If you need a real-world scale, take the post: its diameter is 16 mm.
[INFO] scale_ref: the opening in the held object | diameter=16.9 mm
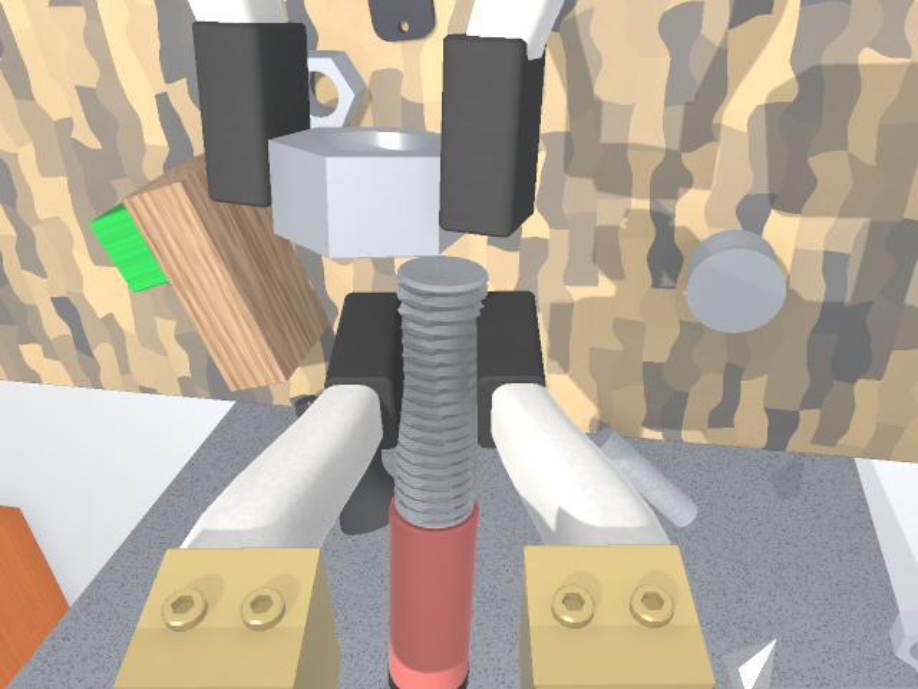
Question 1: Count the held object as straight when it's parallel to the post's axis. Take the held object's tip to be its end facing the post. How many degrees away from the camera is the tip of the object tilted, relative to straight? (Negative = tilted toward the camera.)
-2°
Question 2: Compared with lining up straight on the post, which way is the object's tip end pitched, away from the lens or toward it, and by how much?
Toward the lens, 2°
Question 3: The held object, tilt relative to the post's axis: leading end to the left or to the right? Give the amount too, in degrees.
0 degrees
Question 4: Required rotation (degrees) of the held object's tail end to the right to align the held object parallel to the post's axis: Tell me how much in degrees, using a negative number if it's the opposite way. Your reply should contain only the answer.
0
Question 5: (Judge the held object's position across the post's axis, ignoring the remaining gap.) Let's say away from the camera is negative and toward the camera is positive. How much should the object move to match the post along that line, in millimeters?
-9.3 mm
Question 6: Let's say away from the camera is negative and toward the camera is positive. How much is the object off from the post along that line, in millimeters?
+9.3 mm
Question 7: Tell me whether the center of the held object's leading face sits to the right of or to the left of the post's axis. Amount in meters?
left, 0.0108 m
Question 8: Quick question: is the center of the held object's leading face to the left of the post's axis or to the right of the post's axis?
left
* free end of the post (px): (443, 270)
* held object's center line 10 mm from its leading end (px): (374, 165)
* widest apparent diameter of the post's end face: 86 px
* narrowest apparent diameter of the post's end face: 30 px
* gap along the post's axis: 0.0092 m
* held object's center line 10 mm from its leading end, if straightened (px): (374, 166)
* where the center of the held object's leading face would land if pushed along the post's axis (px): (375, 289)
